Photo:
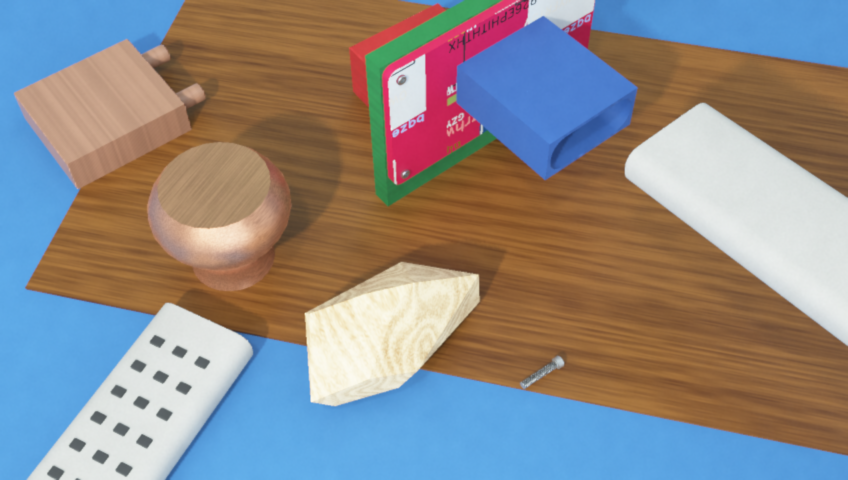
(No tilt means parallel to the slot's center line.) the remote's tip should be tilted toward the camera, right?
yes
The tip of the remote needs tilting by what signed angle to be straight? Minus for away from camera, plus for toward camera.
+5.4°
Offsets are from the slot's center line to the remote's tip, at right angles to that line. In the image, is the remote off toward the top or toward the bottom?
Top
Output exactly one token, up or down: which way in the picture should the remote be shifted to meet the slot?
down
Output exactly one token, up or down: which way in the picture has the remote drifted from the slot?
up
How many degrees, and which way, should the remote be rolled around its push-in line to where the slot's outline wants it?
3.9° clockwise.
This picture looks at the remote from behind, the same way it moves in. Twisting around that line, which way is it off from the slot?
Counterclockwise.
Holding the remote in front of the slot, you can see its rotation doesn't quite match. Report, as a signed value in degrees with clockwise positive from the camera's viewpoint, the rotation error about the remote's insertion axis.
-3.9 degrees
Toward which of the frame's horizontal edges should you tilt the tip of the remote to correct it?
Toward the top edge
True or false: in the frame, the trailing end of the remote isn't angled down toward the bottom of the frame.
True
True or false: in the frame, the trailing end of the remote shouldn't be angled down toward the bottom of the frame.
False
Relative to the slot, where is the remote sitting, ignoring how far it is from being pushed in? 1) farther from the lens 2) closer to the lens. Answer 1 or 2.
2
